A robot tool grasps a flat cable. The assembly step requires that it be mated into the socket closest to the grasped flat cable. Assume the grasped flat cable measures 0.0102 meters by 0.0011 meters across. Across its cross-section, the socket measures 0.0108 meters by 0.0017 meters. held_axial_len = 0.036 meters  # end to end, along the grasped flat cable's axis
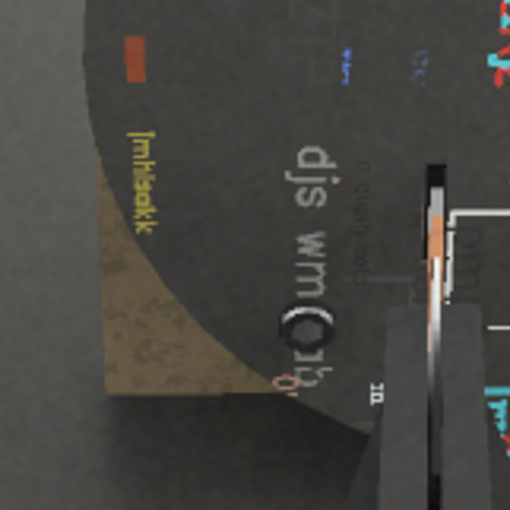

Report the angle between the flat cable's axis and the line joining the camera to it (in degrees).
37

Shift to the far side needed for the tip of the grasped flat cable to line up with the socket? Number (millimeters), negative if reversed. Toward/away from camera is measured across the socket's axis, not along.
+0.3

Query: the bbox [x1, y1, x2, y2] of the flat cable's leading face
[426, 188, 442, 280]

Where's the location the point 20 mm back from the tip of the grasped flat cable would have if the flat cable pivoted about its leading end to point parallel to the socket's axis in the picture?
x=435, y=384

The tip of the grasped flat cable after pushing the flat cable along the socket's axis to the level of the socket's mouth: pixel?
x=434, y=212

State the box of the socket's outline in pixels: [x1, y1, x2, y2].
[422, 165, 446, 262]

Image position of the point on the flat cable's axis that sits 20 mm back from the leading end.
x=434, y=384

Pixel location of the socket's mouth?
x=434, y=214

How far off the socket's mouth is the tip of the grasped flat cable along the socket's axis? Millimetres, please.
3.4 mm
